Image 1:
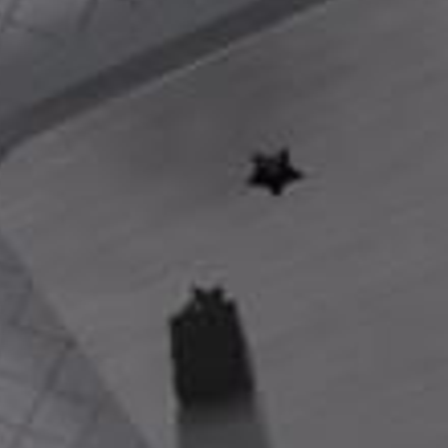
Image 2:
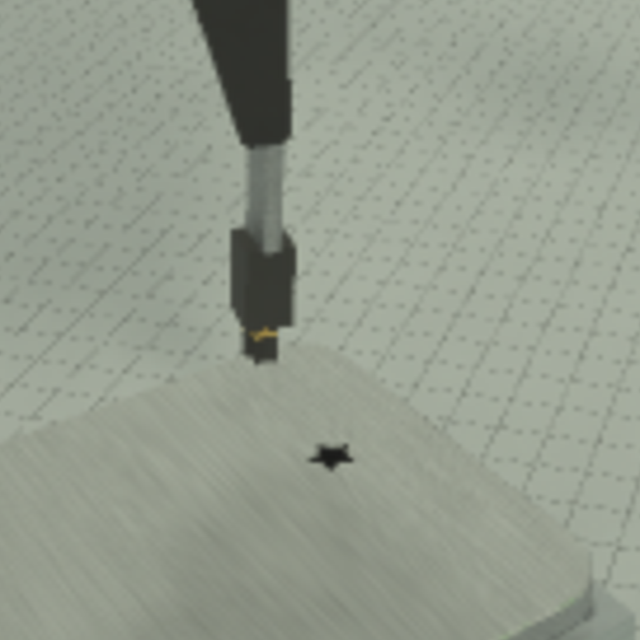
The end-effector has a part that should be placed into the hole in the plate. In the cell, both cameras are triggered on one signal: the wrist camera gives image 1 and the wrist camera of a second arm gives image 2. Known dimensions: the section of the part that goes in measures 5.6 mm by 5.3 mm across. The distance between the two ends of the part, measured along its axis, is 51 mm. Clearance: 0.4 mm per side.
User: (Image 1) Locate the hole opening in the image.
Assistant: (273, 172)

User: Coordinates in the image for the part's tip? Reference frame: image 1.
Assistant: (206, 302)

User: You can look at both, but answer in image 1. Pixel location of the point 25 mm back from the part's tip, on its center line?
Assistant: (223, 435)

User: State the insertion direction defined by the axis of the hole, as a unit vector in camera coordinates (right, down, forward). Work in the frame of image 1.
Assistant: [-0.04, -0.49, 0.87]

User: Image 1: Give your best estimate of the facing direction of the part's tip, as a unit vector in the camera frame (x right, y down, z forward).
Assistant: [-0.09, -0.40, 0.91]

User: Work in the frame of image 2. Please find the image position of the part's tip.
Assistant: (261, 355)

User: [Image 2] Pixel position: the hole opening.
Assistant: (332, 456)

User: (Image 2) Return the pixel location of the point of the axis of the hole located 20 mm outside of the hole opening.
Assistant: (323, 342)

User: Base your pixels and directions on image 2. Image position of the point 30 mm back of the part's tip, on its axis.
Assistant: (264, 178)

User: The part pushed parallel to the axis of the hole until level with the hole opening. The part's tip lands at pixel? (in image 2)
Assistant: (268, 431)

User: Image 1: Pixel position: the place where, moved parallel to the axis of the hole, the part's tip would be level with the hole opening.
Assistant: (204, 236)

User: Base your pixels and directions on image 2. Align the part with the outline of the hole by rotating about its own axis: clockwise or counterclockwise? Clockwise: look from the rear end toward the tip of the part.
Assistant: counterclockwise

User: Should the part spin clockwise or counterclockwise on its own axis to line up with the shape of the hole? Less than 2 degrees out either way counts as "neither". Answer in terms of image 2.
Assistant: counterclockwise

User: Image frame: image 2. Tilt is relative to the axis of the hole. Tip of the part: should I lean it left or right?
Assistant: Right.

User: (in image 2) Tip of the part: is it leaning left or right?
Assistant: Left.

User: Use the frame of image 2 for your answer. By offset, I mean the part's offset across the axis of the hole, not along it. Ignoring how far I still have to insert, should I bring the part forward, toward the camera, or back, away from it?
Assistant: I should bring it forward.

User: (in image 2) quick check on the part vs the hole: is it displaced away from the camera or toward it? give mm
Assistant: away from the camera, 8.2 mm

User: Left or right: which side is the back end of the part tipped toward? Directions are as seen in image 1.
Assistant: Right

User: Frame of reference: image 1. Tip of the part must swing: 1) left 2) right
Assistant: 2
